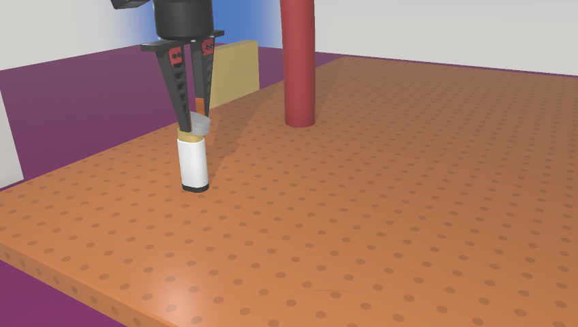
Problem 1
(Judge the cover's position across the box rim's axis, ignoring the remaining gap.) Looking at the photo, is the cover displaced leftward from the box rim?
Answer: No
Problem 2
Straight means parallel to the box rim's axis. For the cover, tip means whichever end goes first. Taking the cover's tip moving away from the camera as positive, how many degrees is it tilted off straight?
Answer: 7.1°
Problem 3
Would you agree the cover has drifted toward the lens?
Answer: Yes
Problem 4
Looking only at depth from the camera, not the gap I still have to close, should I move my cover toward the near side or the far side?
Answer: Toward the far side.
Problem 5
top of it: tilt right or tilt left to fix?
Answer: left
